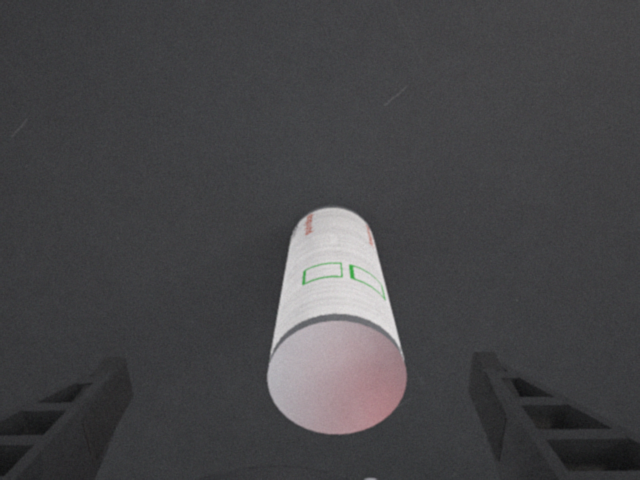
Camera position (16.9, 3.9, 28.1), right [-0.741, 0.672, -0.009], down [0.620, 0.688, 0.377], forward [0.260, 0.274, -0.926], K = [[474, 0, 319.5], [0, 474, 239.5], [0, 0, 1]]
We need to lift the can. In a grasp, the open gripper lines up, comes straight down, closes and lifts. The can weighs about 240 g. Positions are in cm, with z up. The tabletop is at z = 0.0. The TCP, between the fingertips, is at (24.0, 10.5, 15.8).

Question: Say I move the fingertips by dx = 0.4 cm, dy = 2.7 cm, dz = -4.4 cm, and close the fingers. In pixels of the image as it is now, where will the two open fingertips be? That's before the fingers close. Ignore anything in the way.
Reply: (213, 354) and (470, 350)

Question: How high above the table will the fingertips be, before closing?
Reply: 11.4 cm

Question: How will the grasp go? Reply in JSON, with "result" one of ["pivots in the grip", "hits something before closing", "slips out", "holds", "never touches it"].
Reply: {"result": "holds"}

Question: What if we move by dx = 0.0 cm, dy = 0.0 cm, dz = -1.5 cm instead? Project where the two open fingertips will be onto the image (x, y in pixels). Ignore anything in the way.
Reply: (145, 350) and (457, 345)

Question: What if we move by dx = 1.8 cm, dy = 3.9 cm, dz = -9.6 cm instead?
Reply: (232, 324) and (433, 321)

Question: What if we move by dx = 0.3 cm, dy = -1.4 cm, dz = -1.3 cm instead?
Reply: (106, 331) and (427, 326)

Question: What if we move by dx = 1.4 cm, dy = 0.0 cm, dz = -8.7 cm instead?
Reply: (179, 278) and (396, 275)

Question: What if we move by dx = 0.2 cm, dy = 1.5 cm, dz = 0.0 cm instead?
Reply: (161, 408) and (491, 404)

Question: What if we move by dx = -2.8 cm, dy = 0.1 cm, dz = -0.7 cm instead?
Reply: (195, 315) and (537, 310)

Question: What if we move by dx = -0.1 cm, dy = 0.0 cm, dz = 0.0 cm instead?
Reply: (132, 375) and (472, 370)
